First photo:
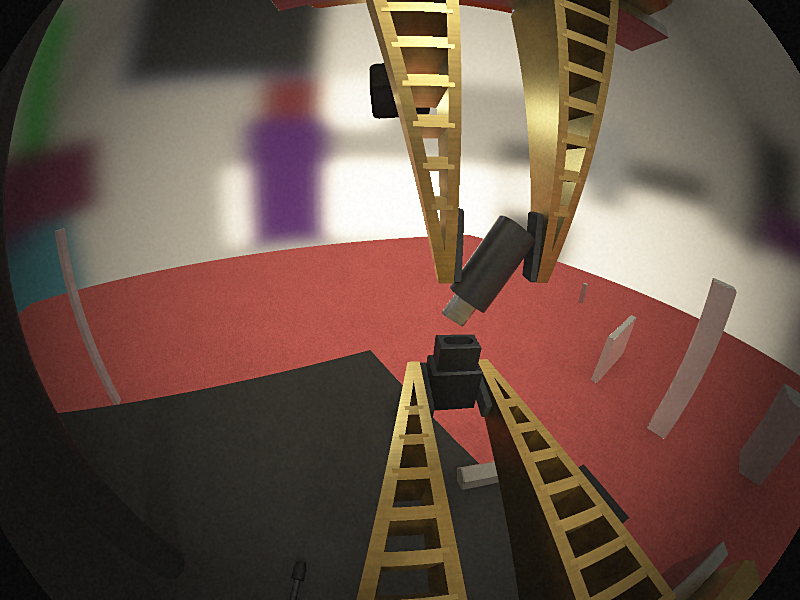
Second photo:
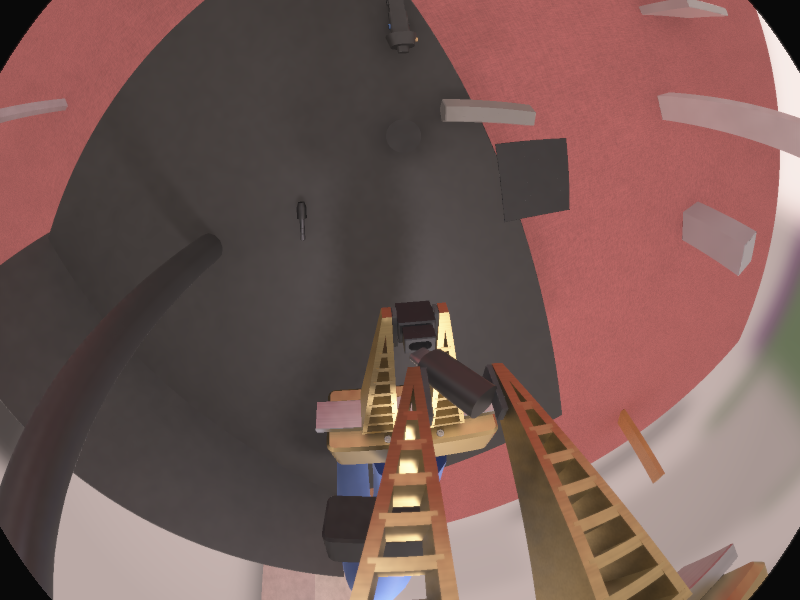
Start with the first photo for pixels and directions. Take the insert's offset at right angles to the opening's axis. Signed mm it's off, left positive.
2.6 mm
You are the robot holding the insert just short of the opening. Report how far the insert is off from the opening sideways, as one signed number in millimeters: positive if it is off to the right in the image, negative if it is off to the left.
-2.6 mm
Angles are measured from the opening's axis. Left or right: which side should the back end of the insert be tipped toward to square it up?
Left
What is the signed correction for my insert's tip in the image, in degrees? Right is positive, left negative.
28.7°
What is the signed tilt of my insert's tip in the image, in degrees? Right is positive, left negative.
-28.7°
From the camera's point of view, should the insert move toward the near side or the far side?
Toward the near side.
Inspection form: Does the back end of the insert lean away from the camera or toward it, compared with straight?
The back end leans 14.5° away from the camera.
